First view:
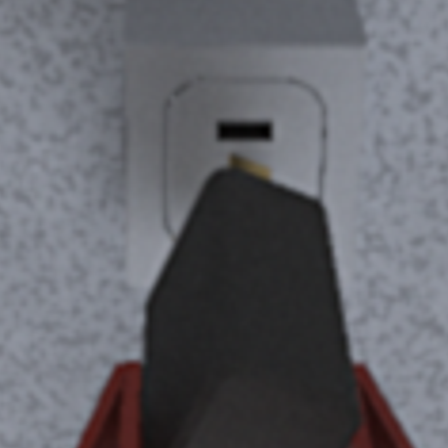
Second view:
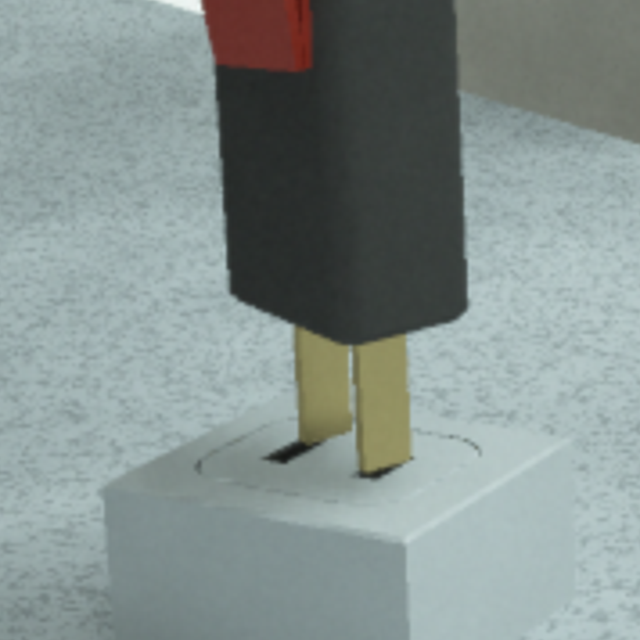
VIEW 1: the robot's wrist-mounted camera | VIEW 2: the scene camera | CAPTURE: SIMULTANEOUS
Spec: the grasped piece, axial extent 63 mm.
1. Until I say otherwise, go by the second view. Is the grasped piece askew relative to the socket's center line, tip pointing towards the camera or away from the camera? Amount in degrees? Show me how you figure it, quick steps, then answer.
Tip at (355, 452)
50 mm back along its center line: (331, 23)
If it were straight, that would be at (333, 23)
The difference has a component of 0.1 px towards the camera
At about 1.68 px/mm, that's 0.1 / 1.68 = 0.1 mm
Its rear end leans asin(0.1 / 50) = 0° that way
So: 0°

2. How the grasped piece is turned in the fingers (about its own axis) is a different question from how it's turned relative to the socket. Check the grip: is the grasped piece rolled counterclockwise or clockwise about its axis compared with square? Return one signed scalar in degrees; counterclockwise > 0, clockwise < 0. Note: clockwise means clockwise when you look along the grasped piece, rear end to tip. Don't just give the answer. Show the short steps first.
Across its tip, its midline runs from (331, 458) to (378, 445)
Square in the fingers, that would run from (339, 460) to (370, 443)
So it's rolled about 24° clockwise
So: -24

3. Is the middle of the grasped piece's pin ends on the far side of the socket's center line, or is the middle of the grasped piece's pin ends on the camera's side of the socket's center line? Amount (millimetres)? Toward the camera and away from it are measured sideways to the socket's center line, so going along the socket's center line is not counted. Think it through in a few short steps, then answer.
The second view: tip at (355, 452), socket at (338, 458)
The first view: tip at (230, 197), socket at (243, 169)
Let g be the gap along the axis, d the offset away from the second view's camera, and s the offset to the right in the second view
s ≈ 1.9 mm
In the second view it looks 0.6 mm out along the axis: 0.94 g + 0.34 d = 0.6
In the first view it looks -2.2 mm across the axis (right is positive): 0.86 d + 0.51 s = -2.2
Solving: g = 2.0 mm, d = -3.7 mm
So: 3.7 mm to the camera's side

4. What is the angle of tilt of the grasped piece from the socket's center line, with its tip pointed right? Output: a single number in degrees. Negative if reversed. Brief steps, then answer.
Tip at (355, 452)
50 mm back along its center line: (331, 23)
If it were straight, that would be at (333, 23)
The difference has a component of 1.5 px left
At about 9.12 px/mm, that's 1.5 / 9.12 = 0.2 mm
Its rear end leans asin(0.2 / 50) = 0° that way
So: 0

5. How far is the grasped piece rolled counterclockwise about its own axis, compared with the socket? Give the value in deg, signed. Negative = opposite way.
-24

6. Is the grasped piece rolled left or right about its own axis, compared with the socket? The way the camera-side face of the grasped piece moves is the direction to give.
left
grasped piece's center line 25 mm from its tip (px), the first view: (235, 289)
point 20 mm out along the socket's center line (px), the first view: (248, 238)
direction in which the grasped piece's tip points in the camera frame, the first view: [0.02, -0.46, 0.89]
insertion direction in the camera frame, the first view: [0.02, -0.46, 0.89]
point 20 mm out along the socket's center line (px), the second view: (329, 292)
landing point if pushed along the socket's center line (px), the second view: (356, 468)
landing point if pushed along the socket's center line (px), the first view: (230, 191)
